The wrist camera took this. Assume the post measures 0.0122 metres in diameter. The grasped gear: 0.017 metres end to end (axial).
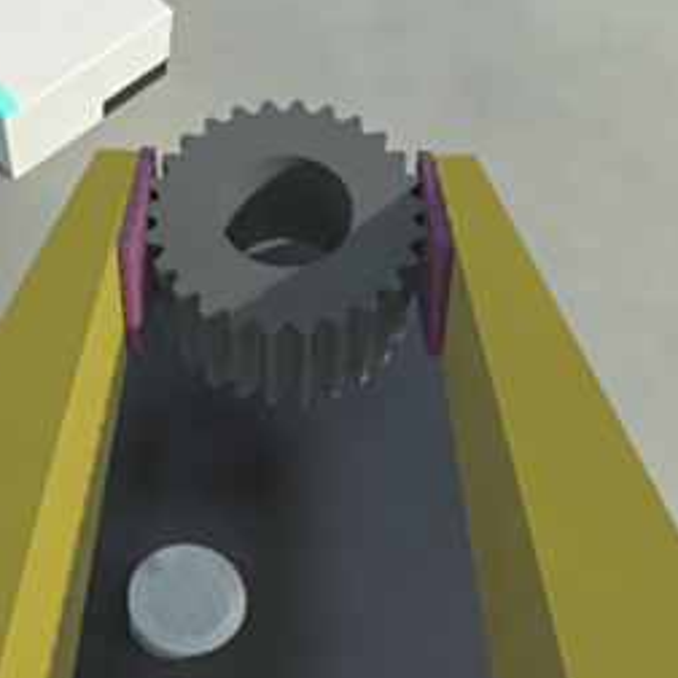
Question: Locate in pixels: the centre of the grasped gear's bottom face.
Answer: (284, 290)
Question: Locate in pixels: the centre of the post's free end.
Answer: (188, 598)
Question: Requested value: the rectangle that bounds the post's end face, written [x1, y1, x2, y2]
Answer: [146, 559, 229, 636]
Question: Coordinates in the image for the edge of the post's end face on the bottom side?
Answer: (186, 636)
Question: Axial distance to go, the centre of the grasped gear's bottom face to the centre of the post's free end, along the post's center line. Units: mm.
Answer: Can't tell exactly from nearly end-on: about 3 to 16 mm. A side view would settle it.
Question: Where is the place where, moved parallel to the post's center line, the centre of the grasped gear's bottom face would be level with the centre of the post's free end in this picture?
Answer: (278, 306)
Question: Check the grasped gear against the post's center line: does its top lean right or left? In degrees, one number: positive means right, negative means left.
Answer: -8
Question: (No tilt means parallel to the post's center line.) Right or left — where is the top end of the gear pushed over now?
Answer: It is pushed over to the left.
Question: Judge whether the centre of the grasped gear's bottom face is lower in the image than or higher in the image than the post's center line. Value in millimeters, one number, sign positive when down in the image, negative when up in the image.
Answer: -34.4
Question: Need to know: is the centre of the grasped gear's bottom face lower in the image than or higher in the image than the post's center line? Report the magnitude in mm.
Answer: Higher, 34.4 mm
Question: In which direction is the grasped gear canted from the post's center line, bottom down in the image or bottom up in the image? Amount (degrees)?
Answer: Down, 8°
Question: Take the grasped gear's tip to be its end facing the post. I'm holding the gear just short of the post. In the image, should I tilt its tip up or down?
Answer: Up
